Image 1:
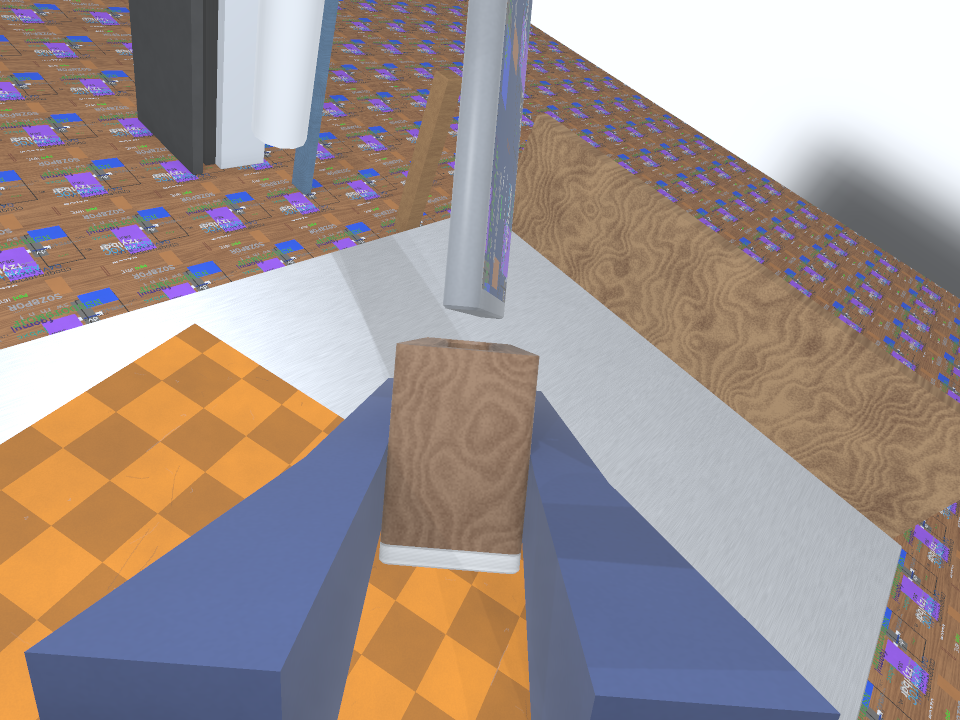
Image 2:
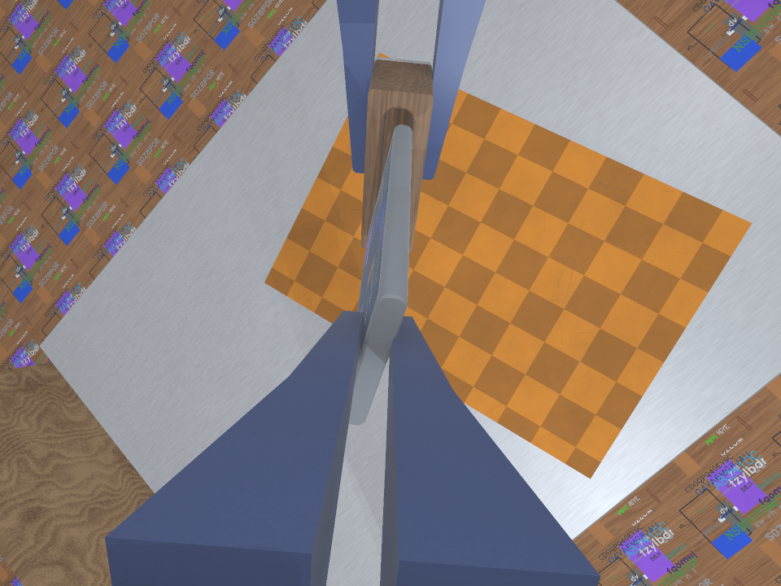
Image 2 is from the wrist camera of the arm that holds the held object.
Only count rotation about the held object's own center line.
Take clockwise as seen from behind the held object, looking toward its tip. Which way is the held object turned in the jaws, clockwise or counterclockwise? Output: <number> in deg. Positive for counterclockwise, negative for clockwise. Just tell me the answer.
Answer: -8

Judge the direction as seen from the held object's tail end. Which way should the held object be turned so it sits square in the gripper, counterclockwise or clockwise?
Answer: Counterclockwise

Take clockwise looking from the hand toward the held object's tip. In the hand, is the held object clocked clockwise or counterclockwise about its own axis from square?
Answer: Clockwise
